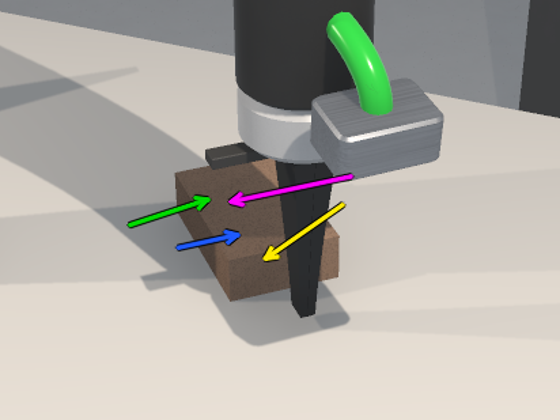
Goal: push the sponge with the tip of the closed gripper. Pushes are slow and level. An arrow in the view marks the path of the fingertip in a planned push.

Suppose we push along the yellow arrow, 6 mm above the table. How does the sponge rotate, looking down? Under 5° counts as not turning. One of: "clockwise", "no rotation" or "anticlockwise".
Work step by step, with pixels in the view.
The push goes from (342, 204) to (265, 258).
In the view, it goes mostly left.
The center of mass is at (254, 223). Projected to the push's height, it's at (254, 234).
The push's line passes below the center of mass.
Pushing left, below the center of mass, turns it clockwise.
Answer: clockwise
